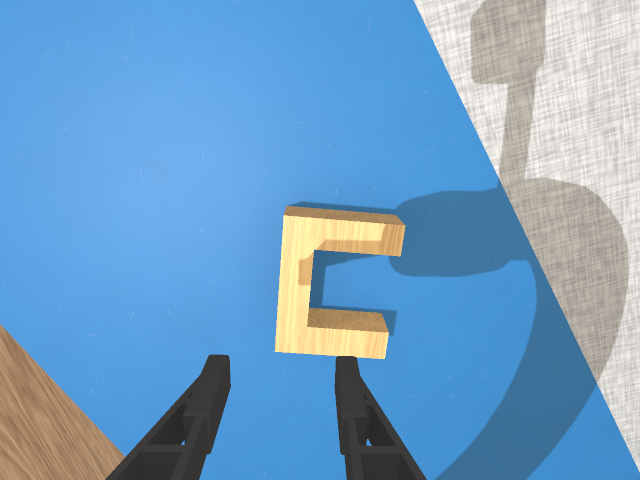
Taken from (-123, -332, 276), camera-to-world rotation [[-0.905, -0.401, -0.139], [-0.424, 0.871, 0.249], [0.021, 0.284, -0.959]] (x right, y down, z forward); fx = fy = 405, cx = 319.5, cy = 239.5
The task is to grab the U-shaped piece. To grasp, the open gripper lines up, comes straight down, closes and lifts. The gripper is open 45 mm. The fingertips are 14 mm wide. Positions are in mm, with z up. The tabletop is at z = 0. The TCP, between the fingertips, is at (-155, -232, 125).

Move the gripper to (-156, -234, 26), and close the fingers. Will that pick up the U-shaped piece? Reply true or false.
true

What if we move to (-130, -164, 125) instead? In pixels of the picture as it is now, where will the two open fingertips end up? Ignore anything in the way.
(125, 469) and (223, 469)

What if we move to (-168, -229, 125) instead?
(255, 388) and (358, 389)

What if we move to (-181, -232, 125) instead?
(286, 392) and (388, 393)

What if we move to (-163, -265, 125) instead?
(276, 316) and (385, 317)

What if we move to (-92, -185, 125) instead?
(54, 404) and (159, 405)

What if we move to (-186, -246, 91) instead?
(308, 332) and (396, 333)

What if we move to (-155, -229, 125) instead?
(227, 378) and (331, 379)
